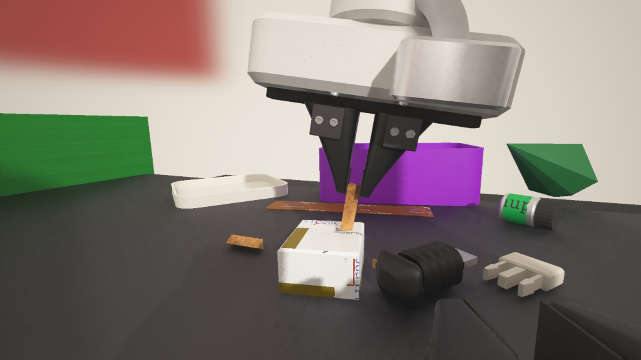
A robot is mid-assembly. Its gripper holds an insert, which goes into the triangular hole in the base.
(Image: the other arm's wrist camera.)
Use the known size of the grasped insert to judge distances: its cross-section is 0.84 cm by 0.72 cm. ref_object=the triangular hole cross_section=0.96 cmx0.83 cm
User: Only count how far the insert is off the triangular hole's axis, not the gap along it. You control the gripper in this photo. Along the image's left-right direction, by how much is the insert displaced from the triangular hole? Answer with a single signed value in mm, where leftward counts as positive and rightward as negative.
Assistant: -3.4 mm
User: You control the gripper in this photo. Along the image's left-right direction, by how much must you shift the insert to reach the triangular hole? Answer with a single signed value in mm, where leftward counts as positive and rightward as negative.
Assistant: +3.4 mm
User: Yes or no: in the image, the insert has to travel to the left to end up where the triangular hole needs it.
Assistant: Yes
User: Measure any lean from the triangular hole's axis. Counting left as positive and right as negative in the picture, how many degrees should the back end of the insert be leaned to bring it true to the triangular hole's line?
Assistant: 10°
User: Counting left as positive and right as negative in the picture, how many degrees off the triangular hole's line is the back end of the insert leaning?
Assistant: -10°
